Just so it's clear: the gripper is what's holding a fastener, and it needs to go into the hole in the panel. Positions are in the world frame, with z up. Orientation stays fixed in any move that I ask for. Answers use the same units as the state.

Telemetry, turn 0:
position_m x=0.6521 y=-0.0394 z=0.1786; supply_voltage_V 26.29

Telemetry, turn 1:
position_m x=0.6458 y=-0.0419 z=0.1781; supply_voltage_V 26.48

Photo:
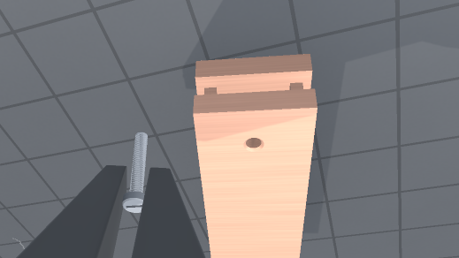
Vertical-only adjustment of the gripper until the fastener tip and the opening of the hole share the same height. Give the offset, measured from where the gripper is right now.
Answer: x=0.0000 y=0.0000 z=-0.0036

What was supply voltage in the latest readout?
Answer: 26.48 V

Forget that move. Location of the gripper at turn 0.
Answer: x=0.6521 y=-0.0394 z=0.1786
